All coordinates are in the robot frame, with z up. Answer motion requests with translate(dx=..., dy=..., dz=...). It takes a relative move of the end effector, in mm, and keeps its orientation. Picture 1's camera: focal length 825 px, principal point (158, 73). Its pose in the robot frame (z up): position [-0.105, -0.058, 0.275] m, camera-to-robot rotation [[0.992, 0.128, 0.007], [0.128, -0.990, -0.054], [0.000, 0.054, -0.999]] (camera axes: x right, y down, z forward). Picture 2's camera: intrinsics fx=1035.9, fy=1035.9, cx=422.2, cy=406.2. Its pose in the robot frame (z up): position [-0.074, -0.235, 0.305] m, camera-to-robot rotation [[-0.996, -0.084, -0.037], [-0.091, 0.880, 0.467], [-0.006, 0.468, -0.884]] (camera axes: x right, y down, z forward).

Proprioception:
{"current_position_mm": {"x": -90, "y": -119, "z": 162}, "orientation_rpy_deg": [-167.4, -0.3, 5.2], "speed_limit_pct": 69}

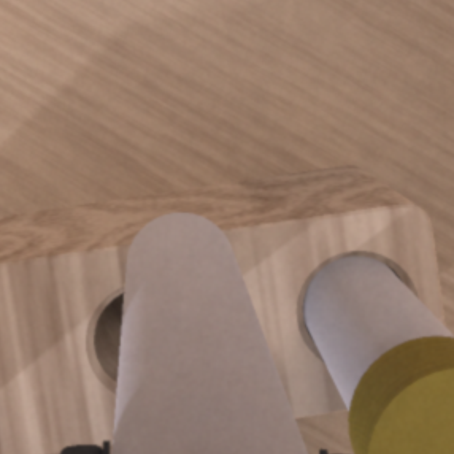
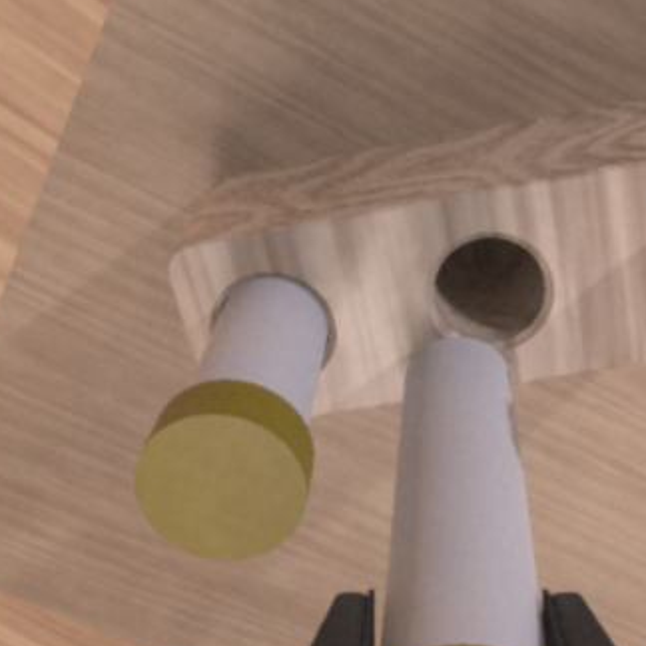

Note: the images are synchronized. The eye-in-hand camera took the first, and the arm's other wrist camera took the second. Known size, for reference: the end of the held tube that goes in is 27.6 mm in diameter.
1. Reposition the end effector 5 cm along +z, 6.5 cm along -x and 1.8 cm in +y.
translate(dx=-65, dy=18, dz=50)
